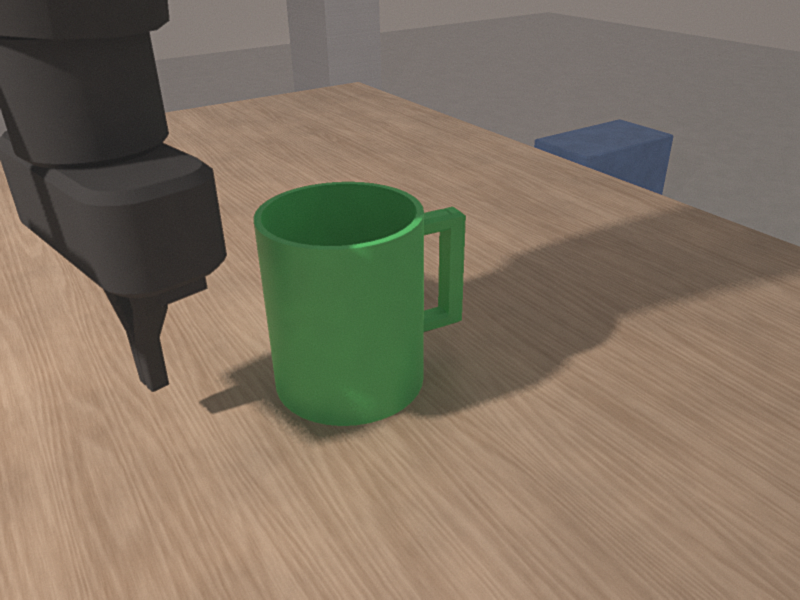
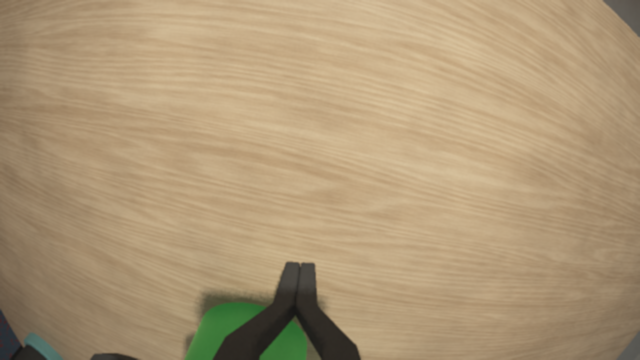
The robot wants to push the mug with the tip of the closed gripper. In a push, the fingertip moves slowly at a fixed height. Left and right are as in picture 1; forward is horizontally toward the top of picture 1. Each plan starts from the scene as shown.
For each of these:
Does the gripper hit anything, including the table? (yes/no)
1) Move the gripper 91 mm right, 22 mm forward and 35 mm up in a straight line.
yes
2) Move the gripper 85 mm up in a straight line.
no
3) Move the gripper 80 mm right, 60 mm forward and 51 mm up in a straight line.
yes
